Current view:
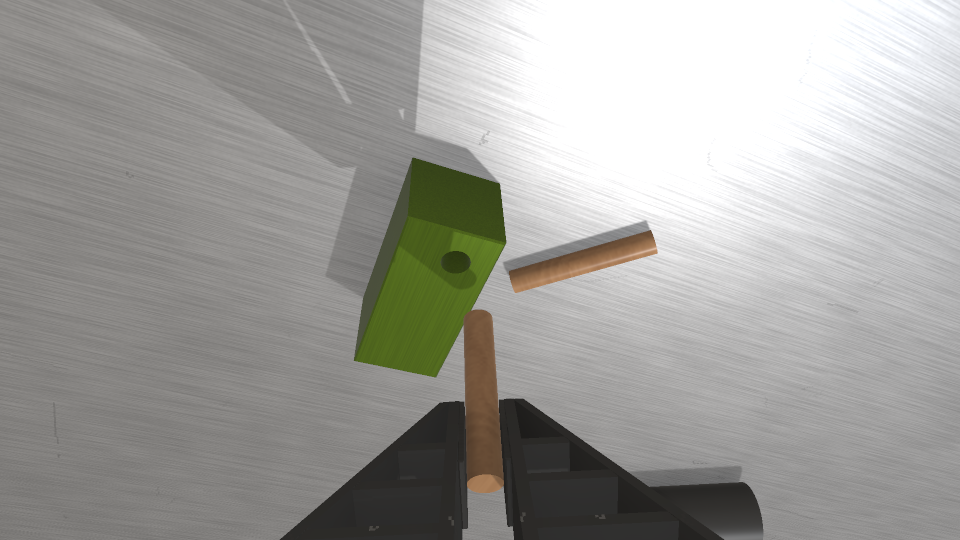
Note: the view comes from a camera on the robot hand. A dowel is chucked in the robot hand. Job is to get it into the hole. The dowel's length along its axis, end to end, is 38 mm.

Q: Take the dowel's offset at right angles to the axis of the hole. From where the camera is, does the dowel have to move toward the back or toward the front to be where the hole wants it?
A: front
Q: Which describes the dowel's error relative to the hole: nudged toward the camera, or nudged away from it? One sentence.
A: It's nudged away from the camera.
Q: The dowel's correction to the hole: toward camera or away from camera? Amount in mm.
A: Toward camera, 9 mm.
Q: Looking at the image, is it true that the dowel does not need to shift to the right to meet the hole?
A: Yes
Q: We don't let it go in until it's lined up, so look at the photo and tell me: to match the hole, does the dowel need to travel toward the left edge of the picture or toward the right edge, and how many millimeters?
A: Toward the left edge, 4 mm
